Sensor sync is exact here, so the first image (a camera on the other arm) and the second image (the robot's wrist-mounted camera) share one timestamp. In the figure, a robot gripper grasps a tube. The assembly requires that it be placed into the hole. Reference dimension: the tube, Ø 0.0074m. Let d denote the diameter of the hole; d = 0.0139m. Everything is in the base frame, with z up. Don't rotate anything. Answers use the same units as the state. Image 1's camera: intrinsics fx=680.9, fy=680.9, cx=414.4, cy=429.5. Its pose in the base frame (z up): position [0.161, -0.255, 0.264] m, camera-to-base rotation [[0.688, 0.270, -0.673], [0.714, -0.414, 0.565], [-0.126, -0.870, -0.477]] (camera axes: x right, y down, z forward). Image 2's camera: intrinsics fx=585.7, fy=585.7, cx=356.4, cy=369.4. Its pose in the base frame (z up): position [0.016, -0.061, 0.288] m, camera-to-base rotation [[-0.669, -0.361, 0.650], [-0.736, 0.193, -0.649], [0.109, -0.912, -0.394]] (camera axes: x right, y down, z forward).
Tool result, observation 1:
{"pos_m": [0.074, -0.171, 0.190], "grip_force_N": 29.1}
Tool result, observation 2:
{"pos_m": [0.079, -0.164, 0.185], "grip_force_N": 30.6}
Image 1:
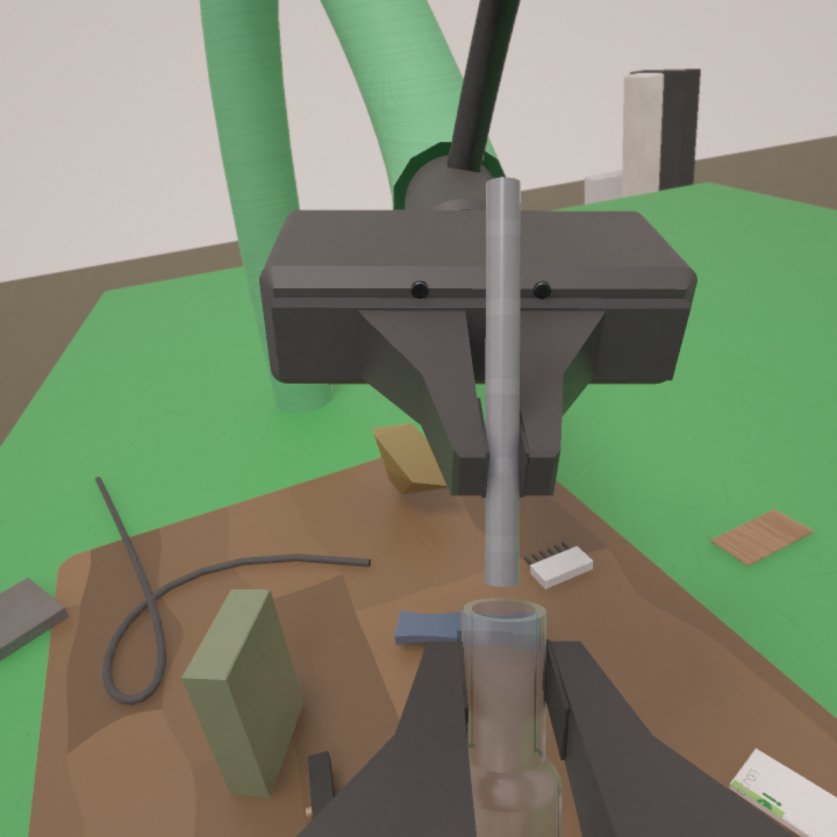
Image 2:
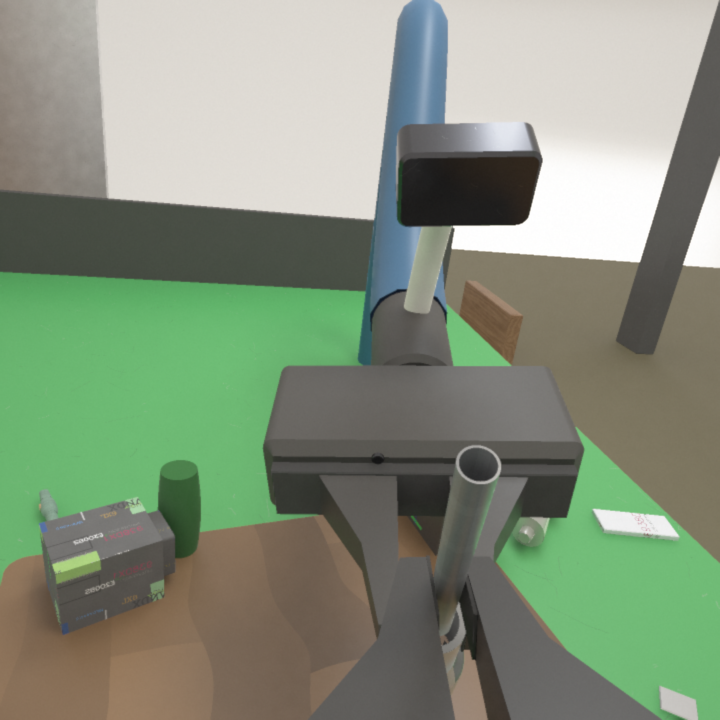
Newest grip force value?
30.6 N
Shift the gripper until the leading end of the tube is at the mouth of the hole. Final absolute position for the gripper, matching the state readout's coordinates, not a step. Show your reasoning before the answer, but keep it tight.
Now at [0.079, -0.164, 0.185]
Move by [0.003, -0.003, -0.004]
x: 0.079 + 0.003 = 0.082
y: -0.164 - 0.003 = -0.167
z: 0.185 - 0.004 = 0.181
Answer: [0.082, -0.167, 0.181]
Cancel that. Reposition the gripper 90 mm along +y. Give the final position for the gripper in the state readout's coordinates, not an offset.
[0.079, -0.074, 0.185]
